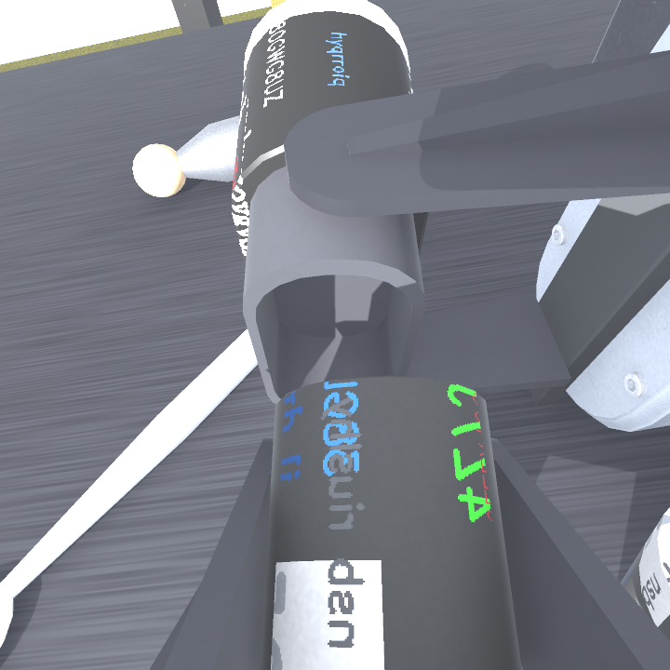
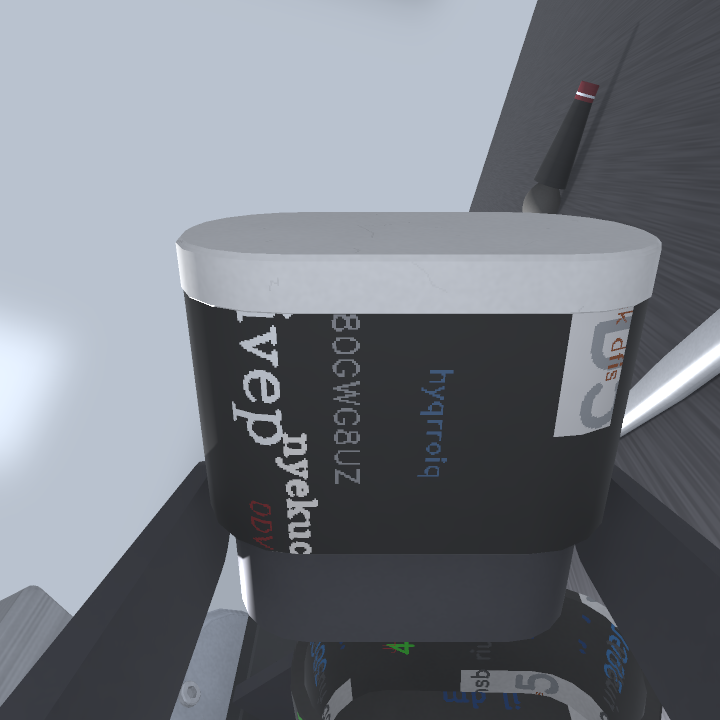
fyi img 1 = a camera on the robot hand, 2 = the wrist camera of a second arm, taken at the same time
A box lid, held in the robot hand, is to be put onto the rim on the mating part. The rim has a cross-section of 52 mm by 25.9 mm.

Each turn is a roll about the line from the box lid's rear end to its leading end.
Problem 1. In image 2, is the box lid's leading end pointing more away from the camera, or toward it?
toward

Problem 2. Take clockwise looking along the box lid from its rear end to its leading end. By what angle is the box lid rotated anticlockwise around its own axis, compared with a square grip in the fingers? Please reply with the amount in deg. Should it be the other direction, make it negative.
+4
